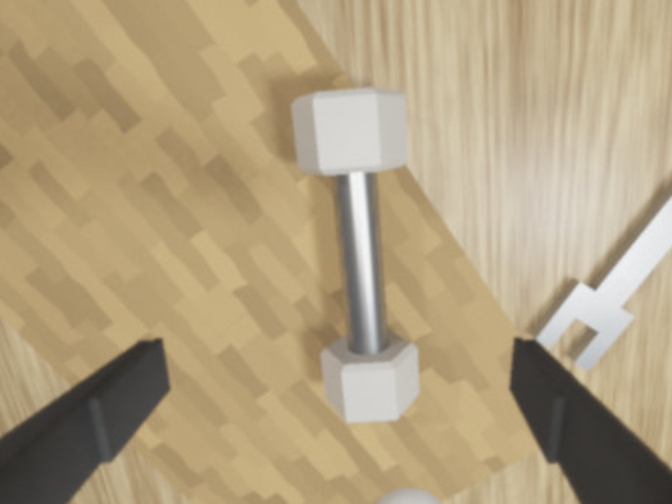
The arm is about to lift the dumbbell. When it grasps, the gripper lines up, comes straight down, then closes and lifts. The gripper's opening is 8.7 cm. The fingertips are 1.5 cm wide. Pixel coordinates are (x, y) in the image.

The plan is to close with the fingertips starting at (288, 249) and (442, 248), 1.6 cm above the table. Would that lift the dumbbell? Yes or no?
Yes
